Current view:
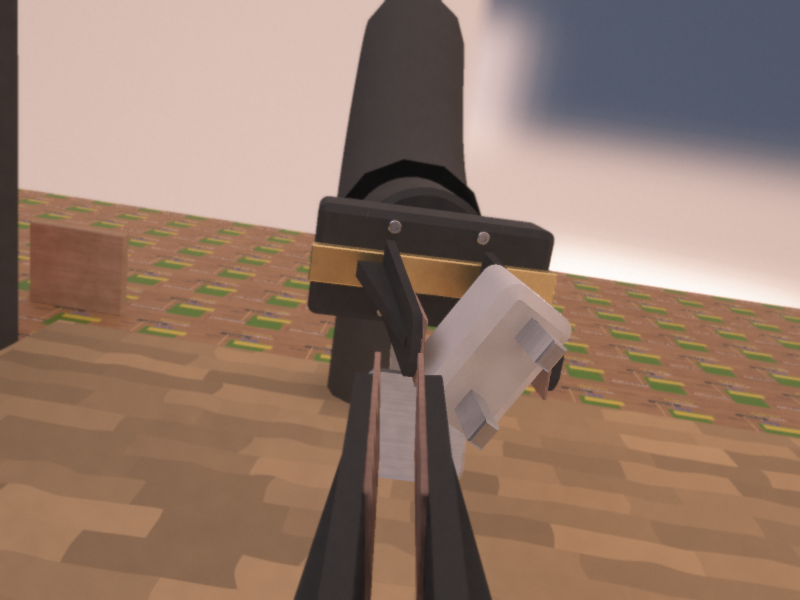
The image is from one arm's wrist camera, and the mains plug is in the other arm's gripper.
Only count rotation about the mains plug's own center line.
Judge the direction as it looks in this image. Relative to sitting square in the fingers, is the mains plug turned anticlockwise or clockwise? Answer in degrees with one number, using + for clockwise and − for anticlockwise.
30.5
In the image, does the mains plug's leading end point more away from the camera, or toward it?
Toward
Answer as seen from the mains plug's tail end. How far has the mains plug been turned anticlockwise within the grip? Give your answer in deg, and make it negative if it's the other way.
30.5
